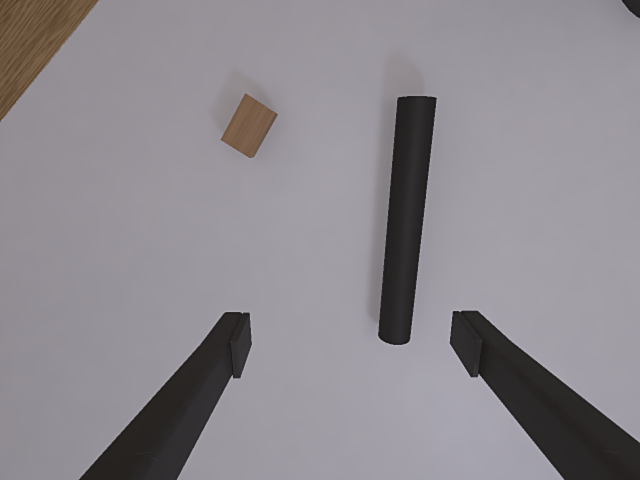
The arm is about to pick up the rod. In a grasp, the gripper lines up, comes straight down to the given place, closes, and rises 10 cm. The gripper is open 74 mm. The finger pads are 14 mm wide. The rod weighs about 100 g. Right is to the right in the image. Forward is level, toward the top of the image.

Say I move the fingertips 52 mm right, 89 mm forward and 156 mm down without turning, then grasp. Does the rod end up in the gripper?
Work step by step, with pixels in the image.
Open fingertips: (357, 108) and (459, 107)
Their height above the table: 12 mm
Way in: clear.
The fingers overlap it by 15 mm from their tips.
Width at the pads: 26 mm
Once gripped, the pads press on it head-on.
Weight: about 100 g
Center of mass: (404, 228), 91 mm horizontally from the middle of where it's gripped
The pads can hold that.
Answer: Yes.
